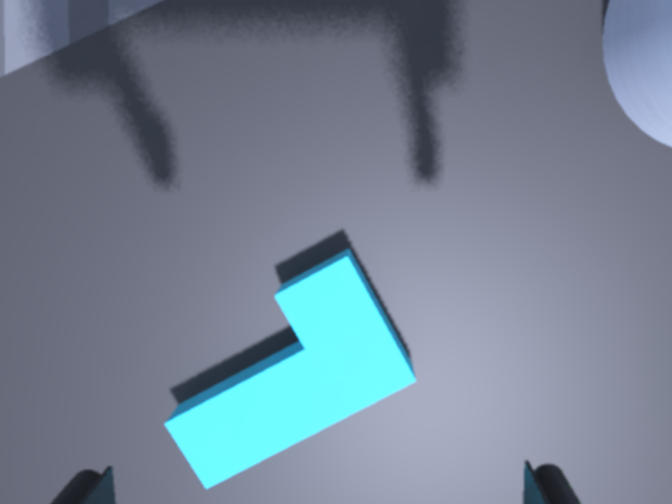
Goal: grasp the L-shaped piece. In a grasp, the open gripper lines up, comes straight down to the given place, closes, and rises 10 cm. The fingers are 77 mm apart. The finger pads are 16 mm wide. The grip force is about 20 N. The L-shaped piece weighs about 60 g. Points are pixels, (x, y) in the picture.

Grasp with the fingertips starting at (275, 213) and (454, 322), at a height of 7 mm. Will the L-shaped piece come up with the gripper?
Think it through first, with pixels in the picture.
Way in: clear.
The fingers overlap it by 14 mm from their tips.
They meet a corner or a slope.
That's too steep for friction to hold.
Answer: No
